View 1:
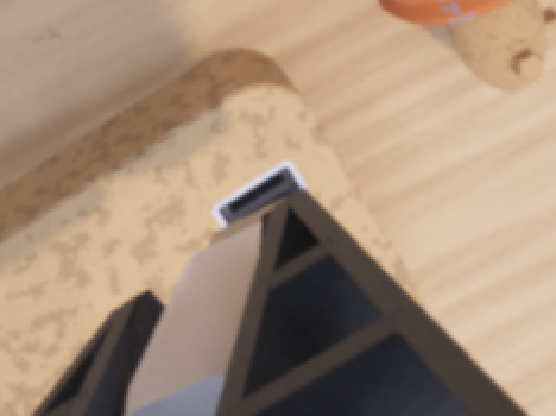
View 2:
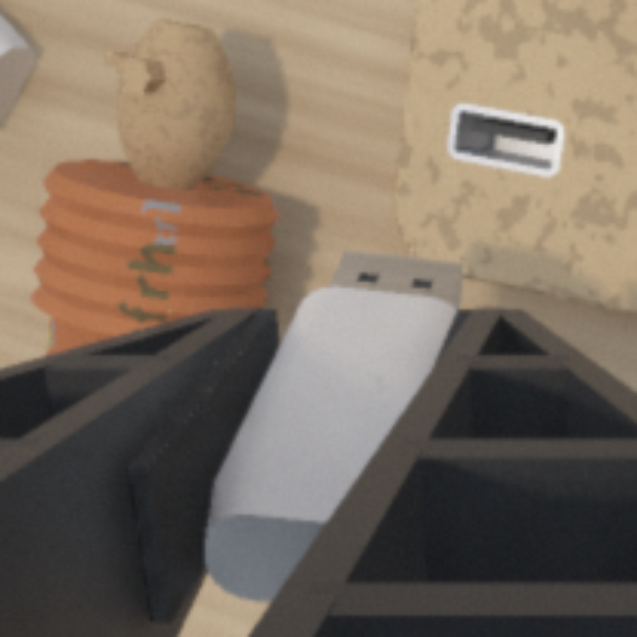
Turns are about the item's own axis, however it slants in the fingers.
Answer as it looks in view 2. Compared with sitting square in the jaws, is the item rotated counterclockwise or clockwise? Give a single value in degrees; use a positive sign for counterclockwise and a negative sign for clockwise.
-7

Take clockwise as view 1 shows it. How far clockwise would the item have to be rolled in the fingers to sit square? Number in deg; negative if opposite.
-7

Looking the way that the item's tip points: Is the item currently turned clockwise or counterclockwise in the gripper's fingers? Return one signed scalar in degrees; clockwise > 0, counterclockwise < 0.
7

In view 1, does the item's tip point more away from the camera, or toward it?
Away

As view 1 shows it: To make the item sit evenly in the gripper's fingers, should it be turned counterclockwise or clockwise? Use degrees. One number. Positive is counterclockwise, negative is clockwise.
7
